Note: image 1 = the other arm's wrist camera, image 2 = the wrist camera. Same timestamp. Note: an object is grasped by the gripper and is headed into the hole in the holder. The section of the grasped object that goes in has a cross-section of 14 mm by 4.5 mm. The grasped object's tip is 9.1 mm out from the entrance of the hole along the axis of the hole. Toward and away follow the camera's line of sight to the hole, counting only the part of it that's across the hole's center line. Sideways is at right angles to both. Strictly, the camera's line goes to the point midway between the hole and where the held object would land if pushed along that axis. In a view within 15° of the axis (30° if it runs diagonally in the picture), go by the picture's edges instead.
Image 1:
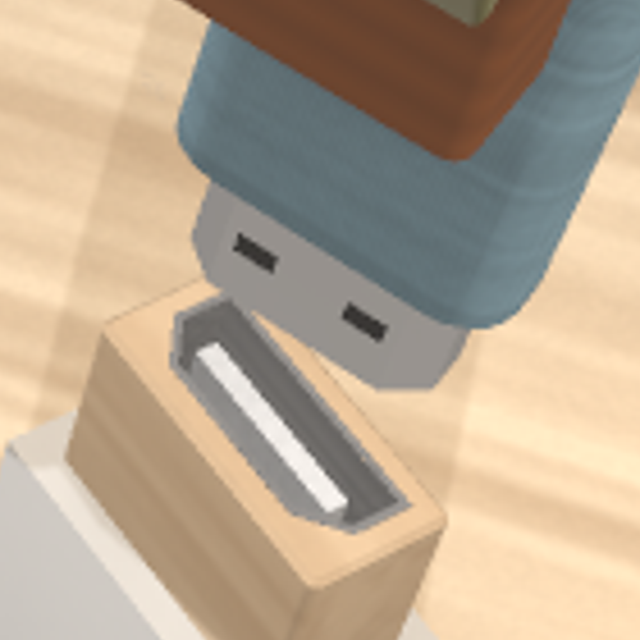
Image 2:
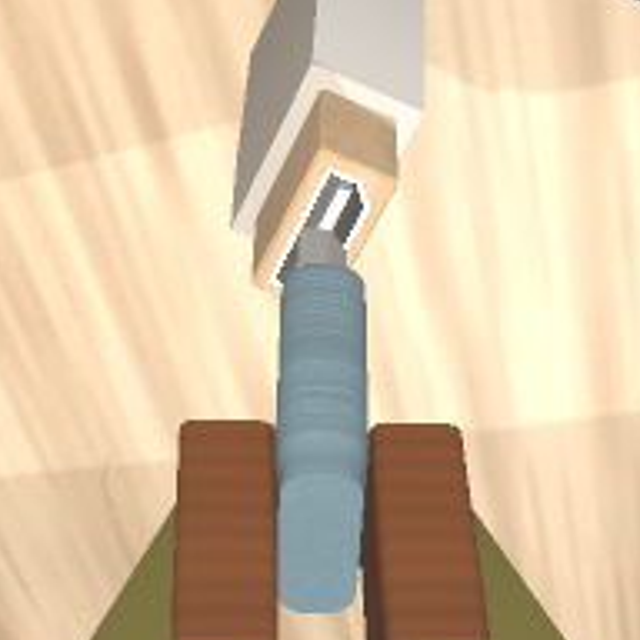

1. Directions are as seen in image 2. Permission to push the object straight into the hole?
No. Turn the object 21.8 degrees clockwise, as seen from its back end. Then slide it straight in.
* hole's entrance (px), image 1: [274, 417]
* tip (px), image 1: [313, 310]
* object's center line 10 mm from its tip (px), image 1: [362, 188]
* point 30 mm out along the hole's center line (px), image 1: [410, 34]
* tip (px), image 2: [321, 288]
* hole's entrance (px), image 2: [322, 236]
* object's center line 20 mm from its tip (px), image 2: [320, 413]
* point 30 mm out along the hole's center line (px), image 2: [318, 424]
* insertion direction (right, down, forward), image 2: [-0.03, -0.72, 0.70]
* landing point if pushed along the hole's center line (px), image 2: [322, 236]
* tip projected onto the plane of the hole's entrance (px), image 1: [275, 416]
